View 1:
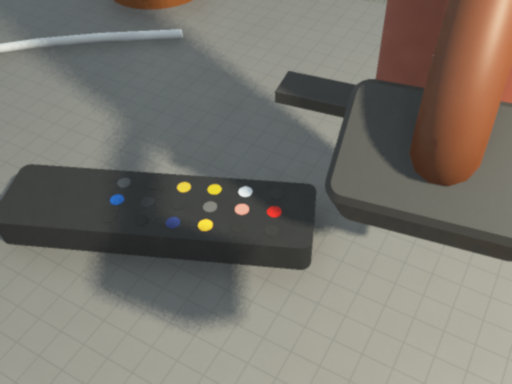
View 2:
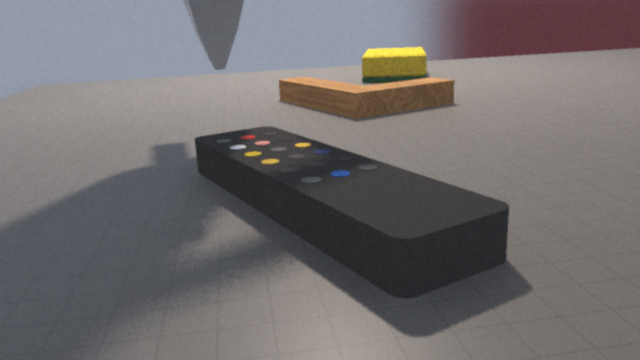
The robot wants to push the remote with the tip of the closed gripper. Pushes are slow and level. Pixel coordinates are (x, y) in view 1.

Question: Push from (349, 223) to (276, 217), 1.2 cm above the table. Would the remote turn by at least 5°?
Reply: No
